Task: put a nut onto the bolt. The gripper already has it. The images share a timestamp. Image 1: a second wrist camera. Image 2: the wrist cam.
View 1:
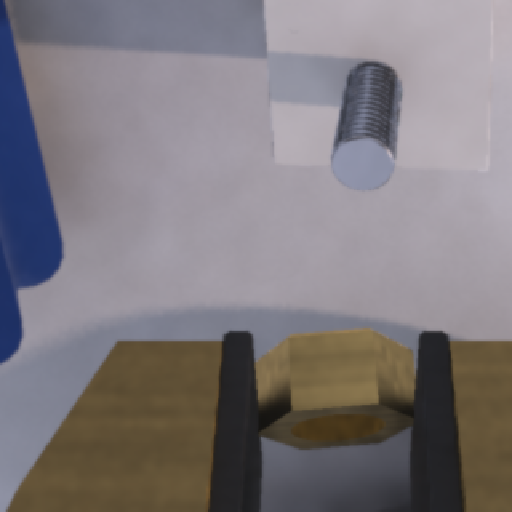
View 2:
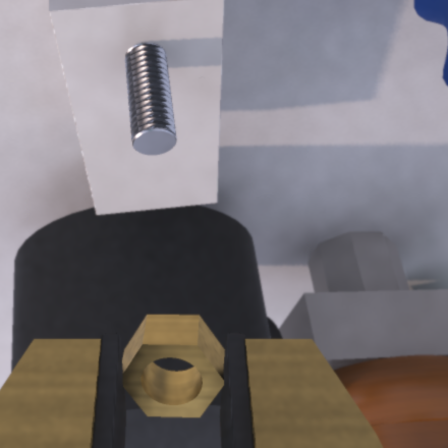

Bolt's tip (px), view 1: (362, 165)
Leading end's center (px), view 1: (332, 353)
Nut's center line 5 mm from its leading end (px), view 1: (338, 426)
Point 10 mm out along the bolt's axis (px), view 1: (352, 230)
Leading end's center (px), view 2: (175, 348)
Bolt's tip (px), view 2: (154, 143)
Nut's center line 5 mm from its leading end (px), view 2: (171, 381)
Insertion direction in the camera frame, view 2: [-0.10, -0.81, 0.58]
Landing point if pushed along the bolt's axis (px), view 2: (154, 150)
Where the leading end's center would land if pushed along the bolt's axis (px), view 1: (362, 151)
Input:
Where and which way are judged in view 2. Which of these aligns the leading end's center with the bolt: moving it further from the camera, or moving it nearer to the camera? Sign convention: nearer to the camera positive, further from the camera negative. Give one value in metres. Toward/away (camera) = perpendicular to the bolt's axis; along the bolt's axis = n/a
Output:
0.0015
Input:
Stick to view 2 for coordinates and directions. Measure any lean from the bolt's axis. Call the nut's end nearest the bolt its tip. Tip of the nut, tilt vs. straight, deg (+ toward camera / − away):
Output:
-31°
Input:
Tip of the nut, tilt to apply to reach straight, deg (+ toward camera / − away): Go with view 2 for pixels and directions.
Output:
31°
